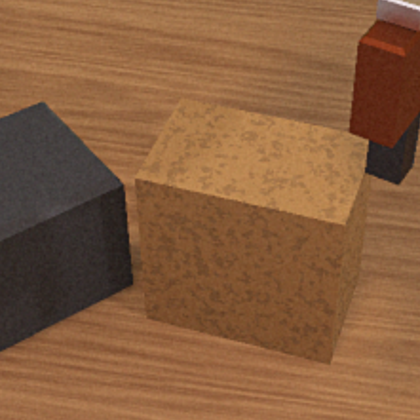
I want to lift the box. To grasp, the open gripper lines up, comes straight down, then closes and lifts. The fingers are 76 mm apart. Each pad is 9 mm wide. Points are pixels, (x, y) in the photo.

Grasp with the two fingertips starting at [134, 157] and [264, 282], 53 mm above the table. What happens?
It slips out as the fingers close.
